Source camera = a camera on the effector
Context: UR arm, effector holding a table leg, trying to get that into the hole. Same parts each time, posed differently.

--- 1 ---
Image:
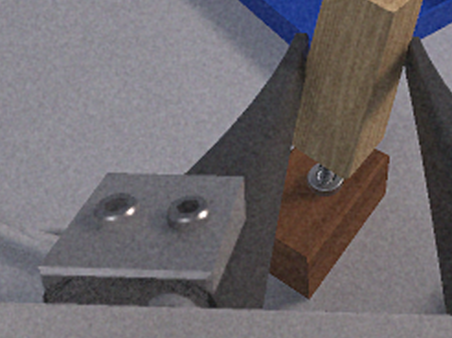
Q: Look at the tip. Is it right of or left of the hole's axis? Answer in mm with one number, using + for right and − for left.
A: -0.4
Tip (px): (324, 178)
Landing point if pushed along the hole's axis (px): (324, 179)

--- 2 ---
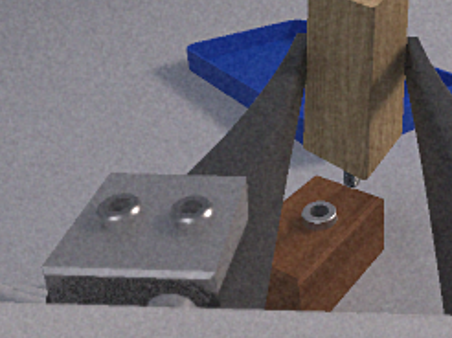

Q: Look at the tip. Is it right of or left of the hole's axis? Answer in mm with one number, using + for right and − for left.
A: 12.0
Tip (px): (351, 181)
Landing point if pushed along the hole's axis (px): (352, 210)

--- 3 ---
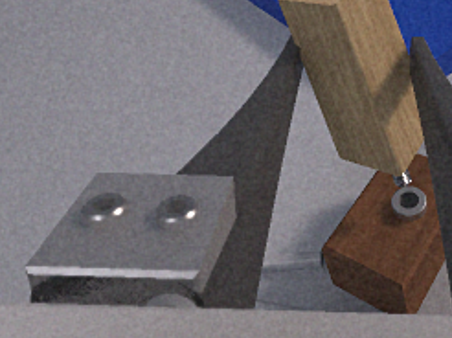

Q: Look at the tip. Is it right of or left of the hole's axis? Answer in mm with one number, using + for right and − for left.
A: -1.1
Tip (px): (403, 180)
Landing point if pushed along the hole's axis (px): (405, 198)

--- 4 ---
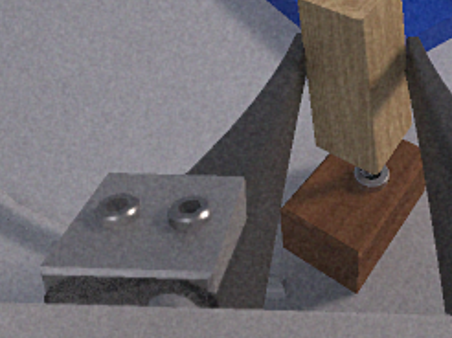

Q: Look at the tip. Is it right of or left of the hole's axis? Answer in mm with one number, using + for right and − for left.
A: -1.3
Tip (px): (367, 169)
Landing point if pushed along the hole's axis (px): (367, 170)

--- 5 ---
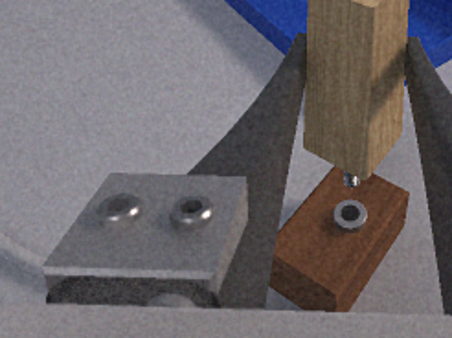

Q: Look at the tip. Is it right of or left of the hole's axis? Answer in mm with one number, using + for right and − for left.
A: 0.0
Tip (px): (351, 181)
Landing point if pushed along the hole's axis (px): (350, 213)
